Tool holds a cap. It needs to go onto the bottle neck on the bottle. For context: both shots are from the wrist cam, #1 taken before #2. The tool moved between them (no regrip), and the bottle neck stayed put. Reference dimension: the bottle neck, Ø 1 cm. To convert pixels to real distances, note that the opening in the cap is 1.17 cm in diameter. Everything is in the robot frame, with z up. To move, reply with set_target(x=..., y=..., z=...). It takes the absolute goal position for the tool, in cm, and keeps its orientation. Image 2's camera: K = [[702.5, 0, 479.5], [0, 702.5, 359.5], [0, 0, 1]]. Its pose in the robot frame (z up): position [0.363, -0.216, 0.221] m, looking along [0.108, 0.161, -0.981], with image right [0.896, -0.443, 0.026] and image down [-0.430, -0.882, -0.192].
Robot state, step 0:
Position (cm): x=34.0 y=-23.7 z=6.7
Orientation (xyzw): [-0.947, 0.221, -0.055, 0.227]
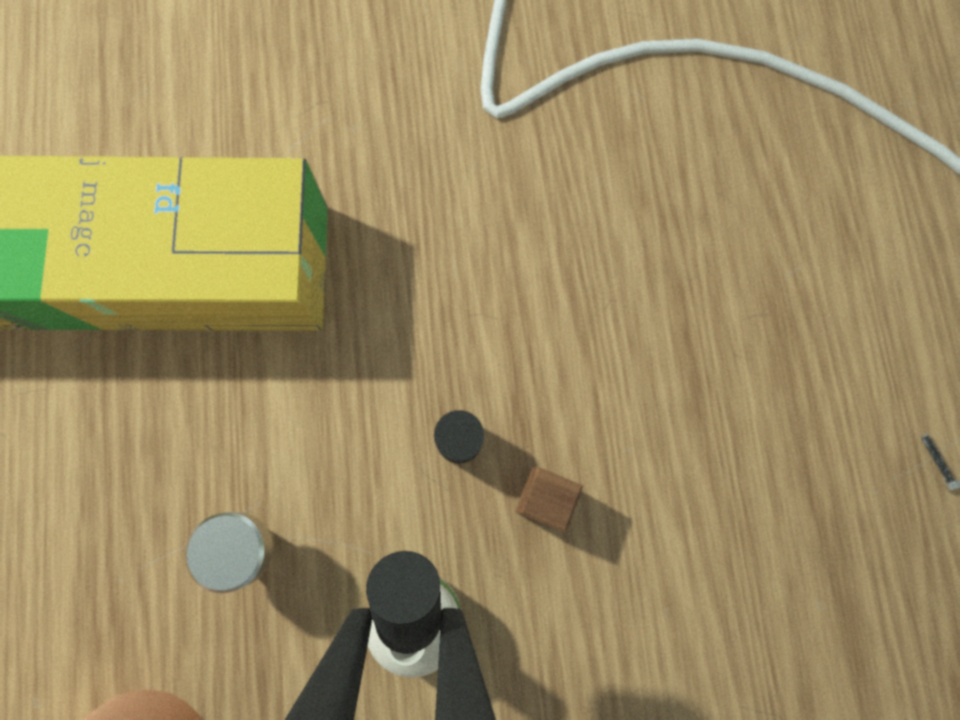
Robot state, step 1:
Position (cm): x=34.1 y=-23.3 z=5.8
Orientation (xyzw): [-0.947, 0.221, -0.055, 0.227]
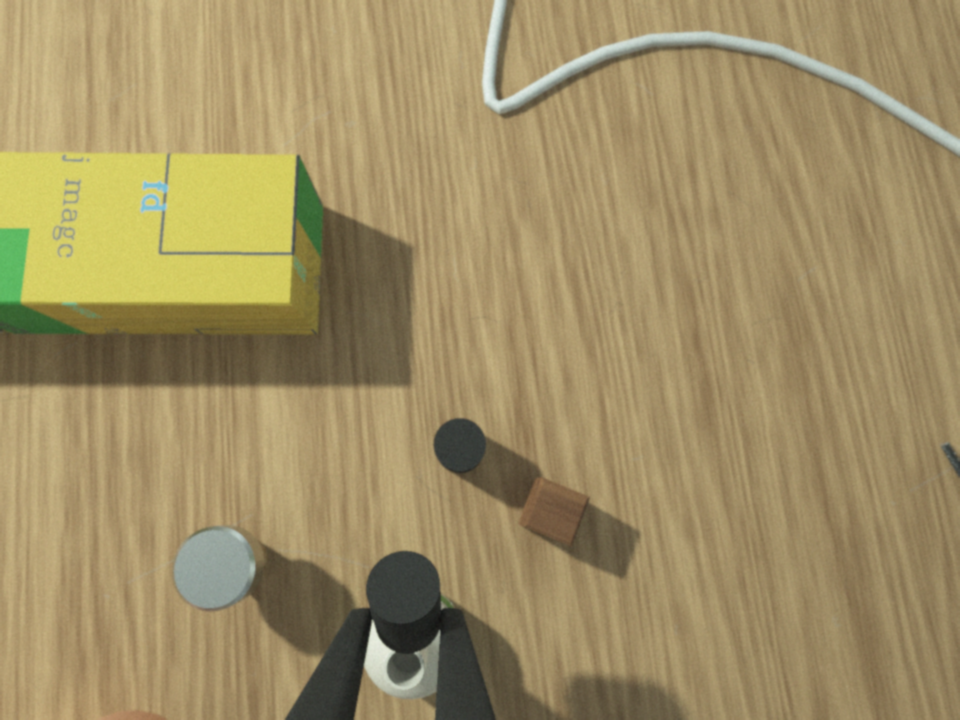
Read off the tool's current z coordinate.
5.8

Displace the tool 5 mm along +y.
set_target(x=34.1, y=-22.8, z=5.8)
